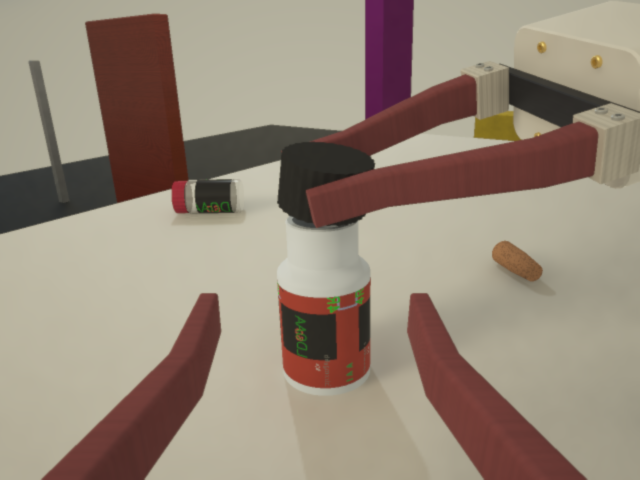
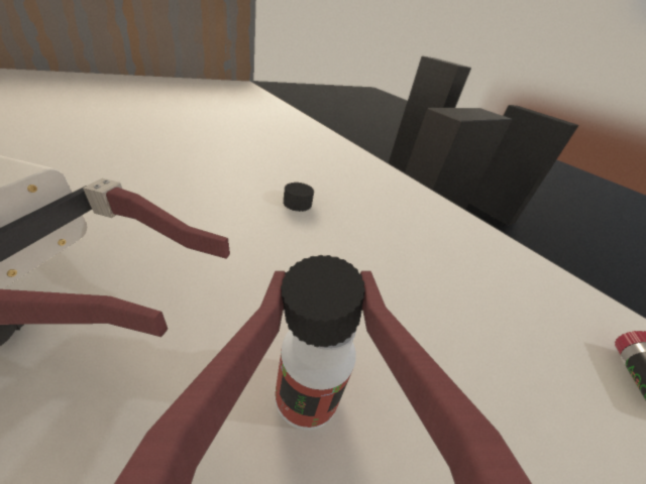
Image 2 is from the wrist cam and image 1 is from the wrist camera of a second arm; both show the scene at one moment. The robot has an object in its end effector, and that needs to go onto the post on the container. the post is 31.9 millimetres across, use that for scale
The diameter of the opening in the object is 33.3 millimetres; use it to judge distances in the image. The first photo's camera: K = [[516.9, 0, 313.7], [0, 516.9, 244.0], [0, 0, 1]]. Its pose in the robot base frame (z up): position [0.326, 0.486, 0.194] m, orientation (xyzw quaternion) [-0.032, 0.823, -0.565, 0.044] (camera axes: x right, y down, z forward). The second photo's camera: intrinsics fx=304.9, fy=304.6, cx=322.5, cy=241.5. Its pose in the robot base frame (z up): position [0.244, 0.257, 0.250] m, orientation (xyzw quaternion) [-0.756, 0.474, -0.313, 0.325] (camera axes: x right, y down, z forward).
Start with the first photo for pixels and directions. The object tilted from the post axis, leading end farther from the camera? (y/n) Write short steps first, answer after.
If it were straight, the object would be seen about 73° from end-on
It's seen about 66° from end-on
Its top leans 73 - 66 = 7° closer to the camera, so its leading end points farther from the camera
=> Yes
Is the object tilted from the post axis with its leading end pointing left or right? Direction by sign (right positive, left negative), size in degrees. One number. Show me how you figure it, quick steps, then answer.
Leading end at (322, 205)
20 mm back along its center line: (327, 161)
If it were straight, that would be at (320, 159)
The difference has a component of 7.3 px right
At about 2.43 px/mm, that's 7.3 / 2.43 = 3.0 mm
Its top leans asin(3.0 / 20) = 9° that way, so its leading end points left
=> -9
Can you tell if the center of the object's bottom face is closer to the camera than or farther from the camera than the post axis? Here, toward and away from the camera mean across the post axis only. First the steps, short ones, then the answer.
The first photo: leading end at (322, 205), post at (321, 218)
The second photo: leading end at (322, 312), post at (326, 322)
Let g be the gap along the axis, d the offset away from the first photo's camera, and s the offset to the right in the first photo
s ≈ 0.3 mm
In the first photo it looks 5.5 mm out along the axis: 0.95 g + 0.31 d = 5.5
In the second photo it looks -3.3 mm across the axis (right is positive): 1.0 d - 0.05 s = -3.3
Solving: g = 6.9 mm, d = -3.3 mm
=> Closer
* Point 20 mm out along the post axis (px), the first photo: (320, 173)
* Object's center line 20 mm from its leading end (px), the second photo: (322, 287)
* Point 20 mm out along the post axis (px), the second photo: (334, 295)
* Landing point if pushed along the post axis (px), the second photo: (320, 320)
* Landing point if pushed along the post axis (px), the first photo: (322, 220)
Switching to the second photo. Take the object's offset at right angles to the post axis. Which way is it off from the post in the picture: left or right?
Left
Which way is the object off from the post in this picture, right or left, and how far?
Left, 3.3 mm
